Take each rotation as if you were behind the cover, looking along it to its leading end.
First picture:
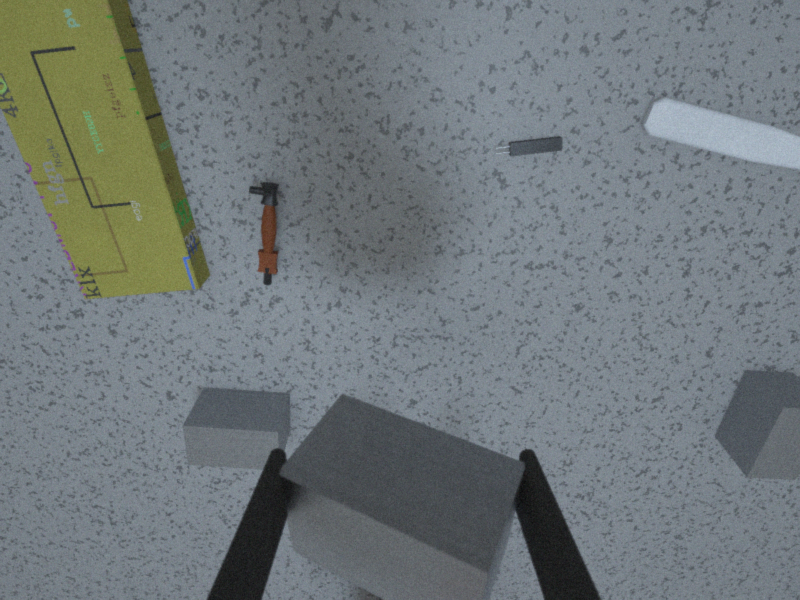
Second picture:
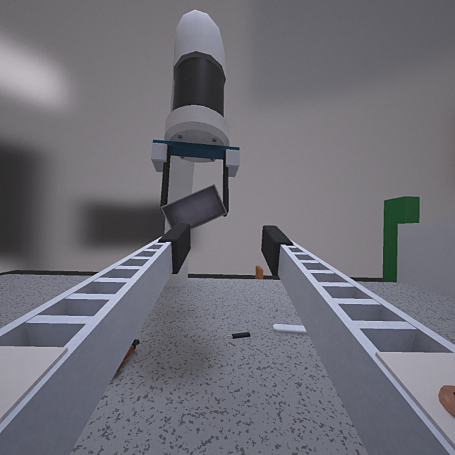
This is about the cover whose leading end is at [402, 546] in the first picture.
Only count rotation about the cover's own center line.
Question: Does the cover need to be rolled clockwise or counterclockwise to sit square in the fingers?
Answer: counterclockwise
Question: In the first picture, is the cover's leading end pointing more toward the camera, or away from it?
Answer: away
